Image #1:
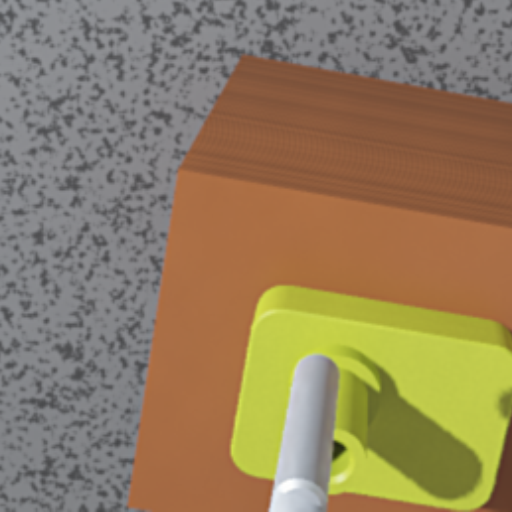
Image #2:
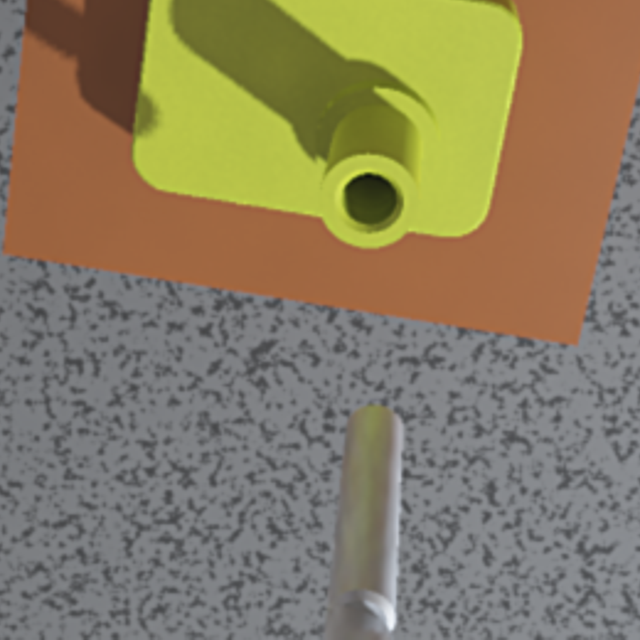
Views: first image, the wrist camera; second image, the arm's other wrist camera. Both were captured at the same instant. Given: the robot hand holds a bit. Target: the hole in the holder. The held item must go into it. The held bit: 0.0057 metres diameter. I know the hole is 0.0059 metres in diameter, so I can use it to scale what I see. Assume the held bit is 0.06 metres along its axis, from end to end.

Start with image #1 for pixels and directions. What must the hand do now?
Shift the bit 2.7 mm right and 19.8 mm away from the camera. Then push it straight in.

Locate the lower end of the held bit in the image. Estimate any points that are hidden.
x=317, y=372

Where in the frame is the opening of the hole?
x=329, y=461

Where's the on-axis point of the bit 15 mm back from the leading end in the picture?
x=308, y=440

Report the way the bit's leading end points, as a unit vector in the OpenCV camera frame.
[0.01, -0.18, 0.98]

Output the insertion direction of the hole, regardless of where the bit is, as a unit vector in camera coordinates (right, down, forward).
[0.00, -0.22, 0.98]

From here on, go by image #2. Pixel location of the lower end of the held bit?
x=374, y=425

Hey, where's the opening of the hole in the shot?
x=368, y=201

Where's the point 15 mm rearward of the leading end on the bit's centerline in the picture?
x=367, y=524

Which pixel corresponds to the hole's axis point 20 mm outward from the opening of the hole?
x=355, y=289

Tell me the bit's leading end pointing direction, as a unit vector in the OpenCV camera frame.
[-0.02, -0.31, 0.95]

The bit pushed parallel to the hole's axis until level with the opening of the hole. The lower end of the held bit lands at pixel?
x=379, y=371

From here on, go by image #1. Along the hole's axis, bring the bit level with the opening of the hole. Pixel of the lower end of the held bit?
x=322, y=331
